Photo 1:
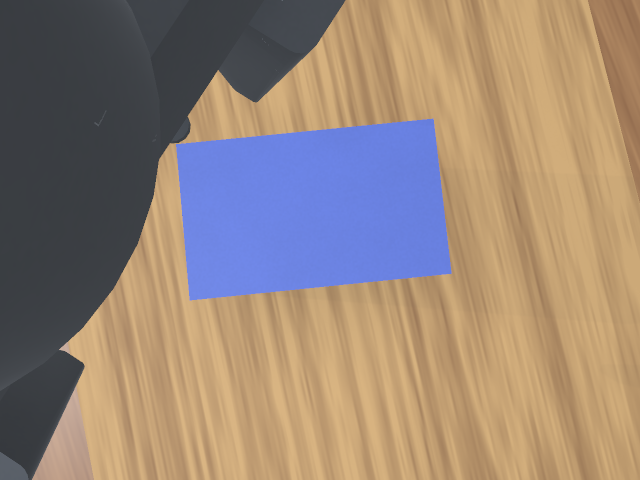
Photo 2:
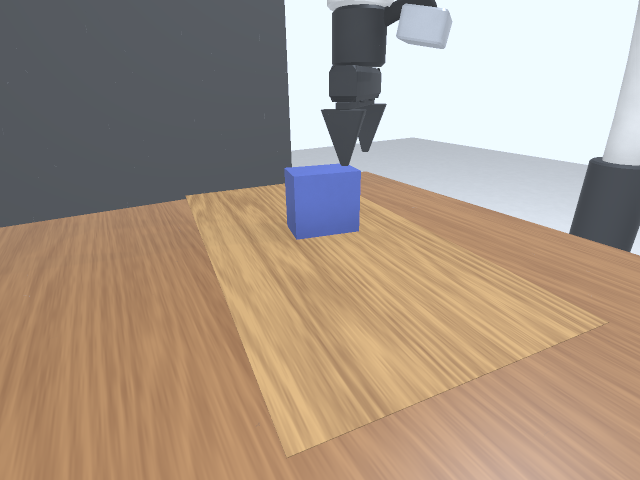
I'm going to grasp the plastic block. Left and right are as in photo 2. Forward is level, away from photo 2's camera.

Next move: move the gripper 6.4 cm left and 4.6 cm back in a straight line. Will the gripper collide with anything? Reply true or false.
false
